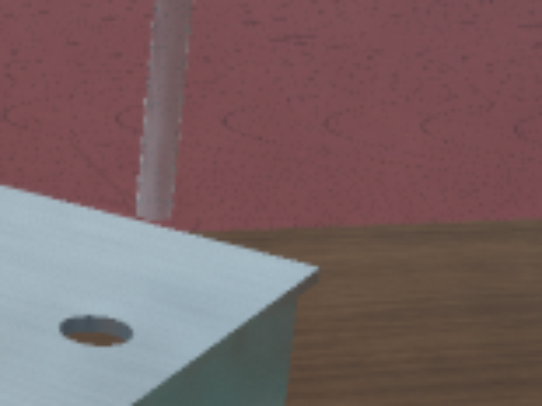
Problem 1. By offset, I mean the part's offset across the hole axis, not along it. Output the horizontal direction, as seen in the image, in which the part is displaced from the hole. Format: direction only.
right
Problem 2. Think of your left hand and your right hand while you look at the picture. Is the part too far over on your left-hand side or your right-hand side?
It's too far over on the right-hand side.
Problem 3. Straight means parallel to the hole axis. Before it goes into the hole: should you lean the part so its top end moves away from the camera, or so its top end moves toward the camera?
away
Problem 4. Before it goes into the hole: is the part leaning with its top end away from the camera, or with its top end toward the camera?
toward
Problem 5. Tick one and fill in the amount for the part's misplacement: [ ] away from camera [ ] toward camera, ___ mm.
Away from camera, 21.4 mm
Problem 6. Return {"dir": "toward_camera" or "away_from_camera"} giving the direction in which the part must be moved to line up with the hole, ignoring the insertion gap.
{"dir": "toward_camera"}
